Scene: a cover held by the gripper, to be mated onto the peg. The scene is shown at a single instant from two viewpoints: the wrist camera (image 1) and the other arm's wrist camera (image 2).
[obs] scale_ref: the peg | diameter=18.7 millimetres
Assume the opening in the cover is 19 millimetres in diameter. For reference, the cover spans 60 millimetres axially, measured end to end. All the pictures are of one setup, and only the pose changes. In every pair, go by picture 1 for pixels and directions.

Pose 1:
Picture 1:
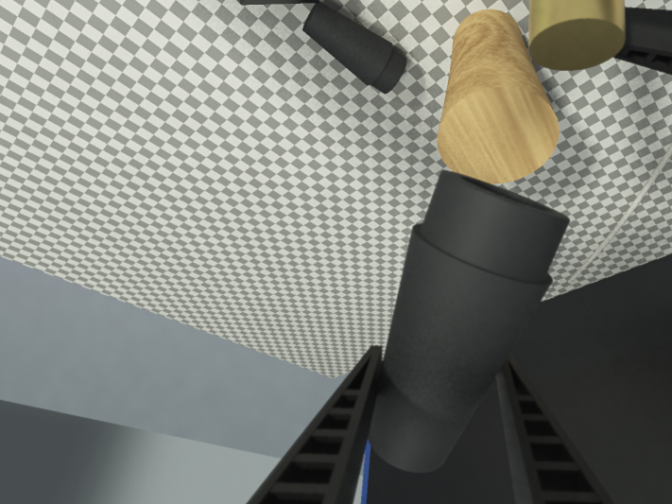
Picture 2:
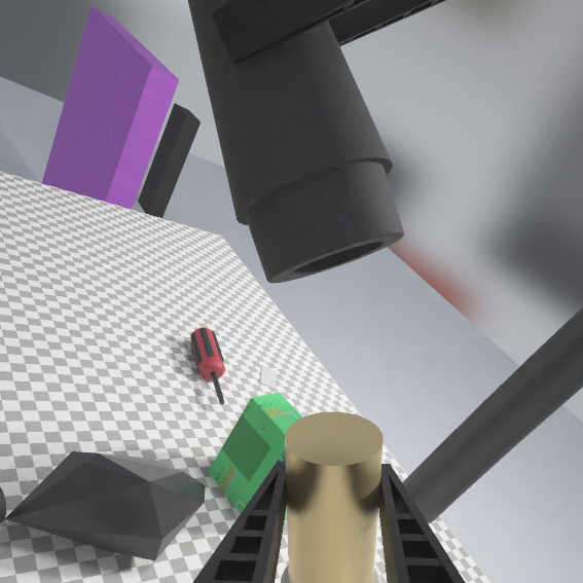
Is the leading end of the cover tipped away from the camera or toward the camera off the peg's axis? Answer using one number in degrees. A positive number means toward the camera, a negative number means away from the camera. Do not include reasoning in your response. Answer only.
17
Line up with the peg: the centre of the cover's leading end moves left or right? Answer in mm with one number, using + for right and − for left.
13.3
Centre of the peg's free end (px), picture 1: (575, 47)
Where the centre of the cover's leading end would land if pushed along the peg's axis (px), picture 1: (508, 47)

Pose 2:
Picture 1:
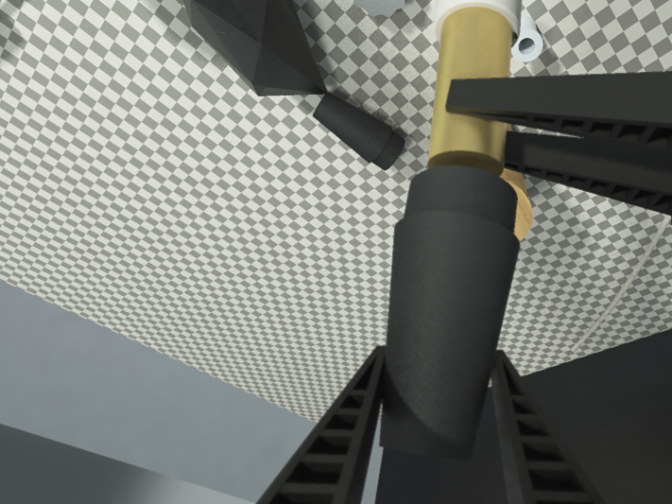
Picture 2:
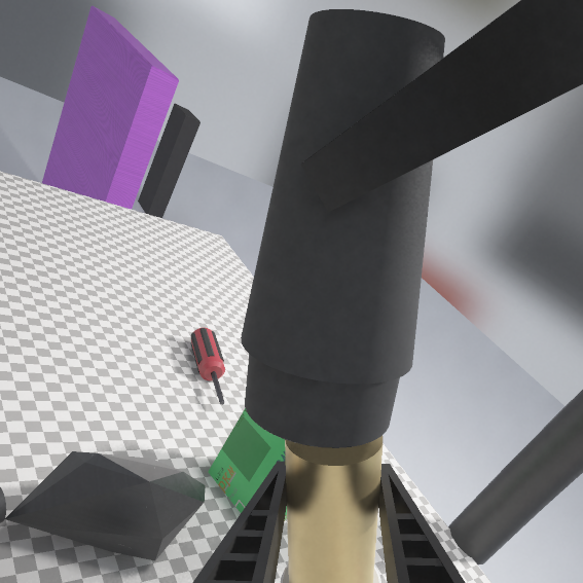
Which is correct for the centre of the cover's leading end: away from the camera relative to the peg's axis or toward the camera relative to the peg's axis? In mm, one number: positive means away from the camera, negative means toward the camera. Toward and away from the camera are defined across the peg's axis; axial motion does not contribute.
3.1
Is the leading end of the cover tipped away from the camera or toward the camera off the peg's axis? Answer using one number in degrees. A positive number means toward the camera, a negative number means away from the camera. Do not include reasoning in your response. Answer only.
-7
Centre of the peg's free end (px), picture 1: (465, 168)
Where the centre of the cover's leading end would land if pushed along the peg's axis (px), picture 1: (465, 173)

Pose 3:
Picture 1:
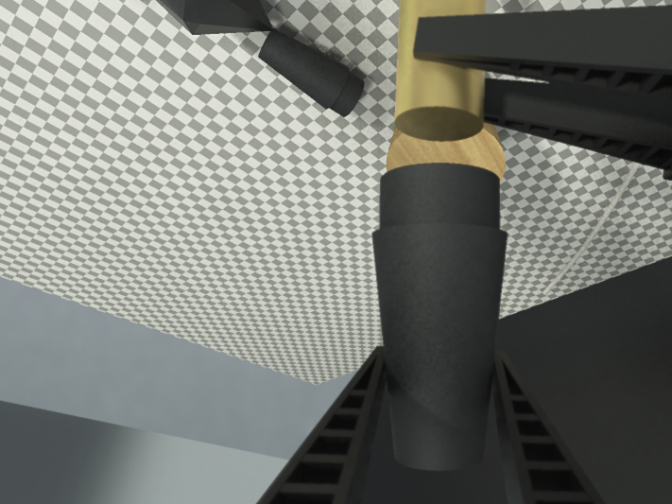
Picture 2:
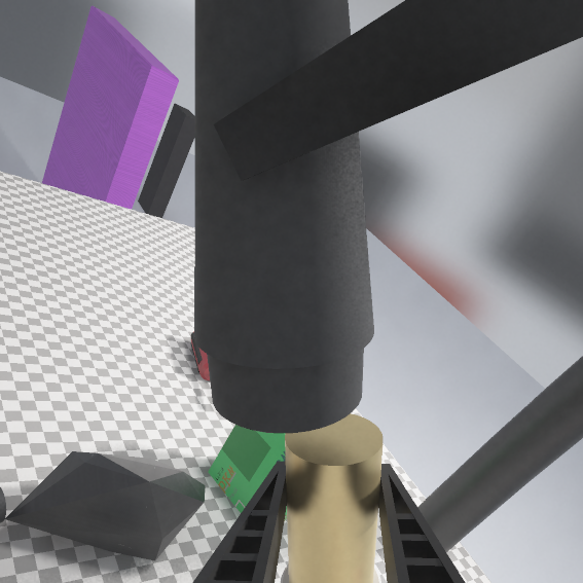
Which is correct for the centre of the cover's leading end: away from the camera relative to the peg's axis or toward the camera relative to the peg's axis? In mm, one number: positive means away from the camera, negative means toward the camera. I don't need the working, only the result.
8.5
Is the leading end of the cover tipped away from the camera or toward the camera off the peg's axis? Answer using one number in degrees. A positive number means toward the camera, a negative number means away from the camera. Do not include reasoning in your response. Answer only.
1
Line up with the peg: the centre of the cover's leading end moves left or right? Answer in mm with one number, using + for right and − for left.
-0.6
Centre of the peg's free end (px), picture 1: (439, 125)
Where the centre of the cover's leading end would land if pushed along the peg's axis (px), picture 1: (441, 140)

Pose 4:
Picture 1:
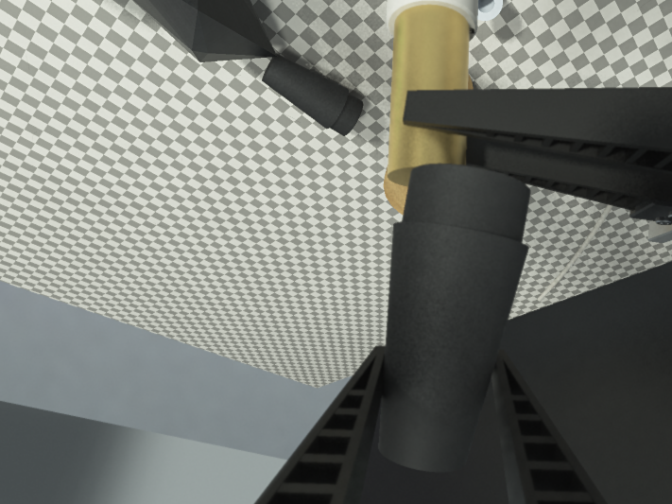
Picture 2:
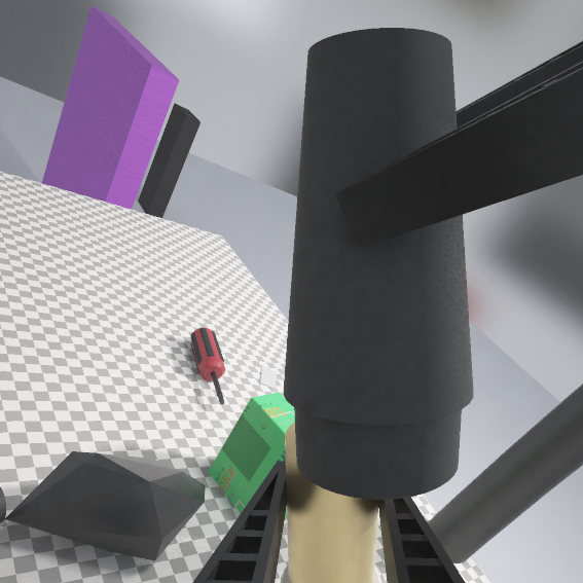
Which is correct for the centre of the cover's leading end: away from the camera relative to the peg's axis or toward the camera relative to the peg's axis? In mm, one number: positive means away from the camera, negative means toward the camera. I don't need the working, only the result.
-7.5
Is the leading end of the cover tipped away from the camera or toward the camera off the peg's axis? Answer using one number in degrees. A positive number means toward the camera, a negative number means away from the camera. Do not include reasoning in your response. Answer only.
2
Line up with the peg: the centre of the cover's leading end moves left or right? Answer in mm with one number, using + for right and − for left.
-10.2
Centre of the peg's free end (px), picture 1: (426, 178)
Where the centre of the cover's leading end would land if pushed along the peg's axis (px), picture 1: (470, 170)

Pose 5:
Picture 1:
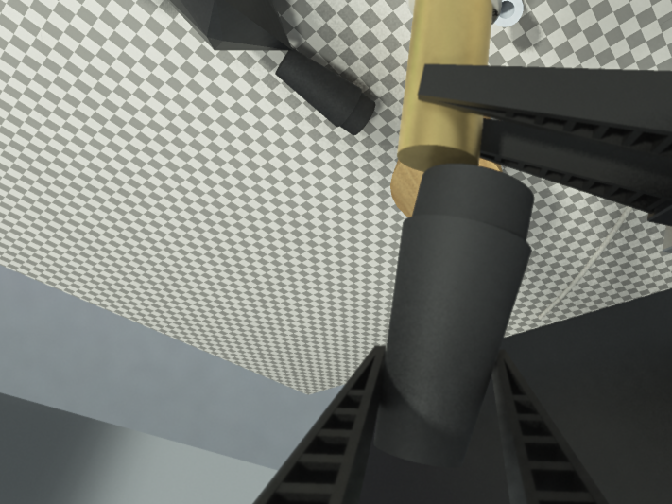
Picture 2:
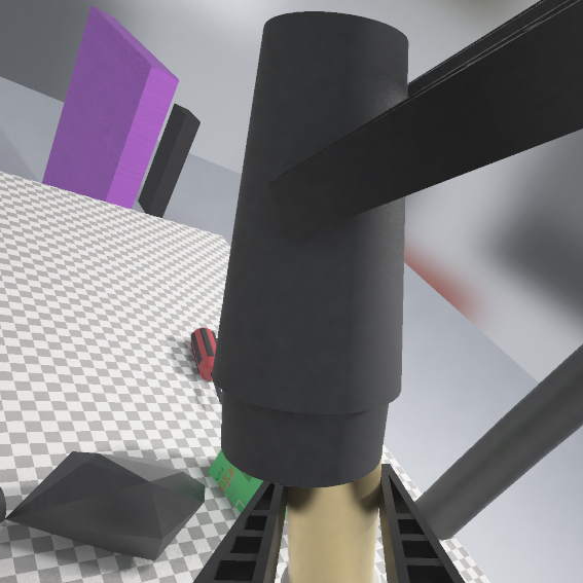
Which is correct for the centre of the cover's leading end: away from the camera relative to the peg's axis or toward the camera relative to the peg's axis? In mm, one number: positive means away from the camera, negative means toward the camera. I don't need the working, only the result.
5.2
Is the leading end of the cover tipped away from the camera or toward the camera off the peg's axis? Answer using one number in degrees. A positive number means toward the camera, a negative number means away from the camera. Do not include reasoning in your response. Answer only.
-4
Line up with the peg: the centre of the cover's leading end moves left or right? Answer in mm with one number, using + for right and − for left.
-9.8
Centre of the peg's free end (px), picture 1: (438, 160)
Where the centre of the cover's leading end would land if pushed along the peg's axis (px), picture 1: (479, 172)
